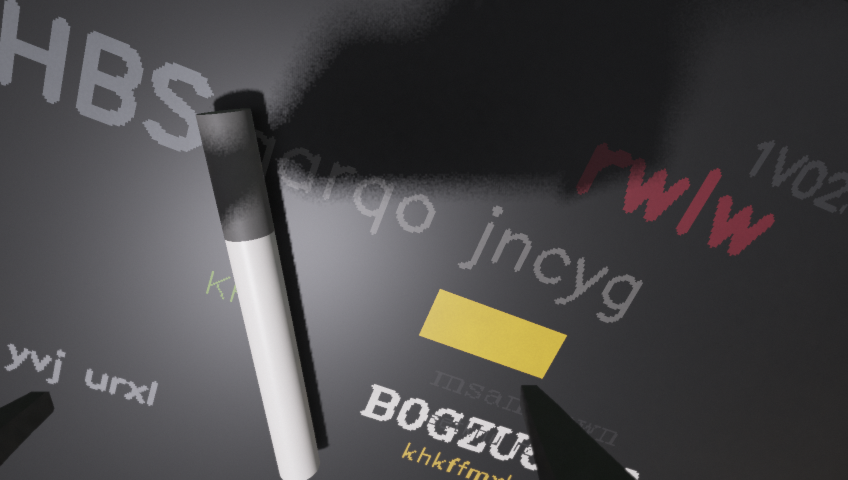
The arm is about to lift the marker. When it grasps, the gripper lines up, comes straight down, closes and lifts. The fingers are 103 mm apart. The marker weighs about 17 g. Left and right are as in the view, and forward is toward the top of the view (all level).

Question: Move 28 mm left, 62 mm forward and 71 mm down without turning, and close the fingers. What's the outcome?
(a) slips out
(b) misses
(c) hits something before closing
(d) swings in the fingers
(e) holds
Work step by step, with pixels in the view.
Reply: Open fingertips: [71, 88] and [401, 83]
Their height above the table: 4 mm
Way in: clear.
Between the pads: nothing. They close 4 mm to the side of it.
Answer: b
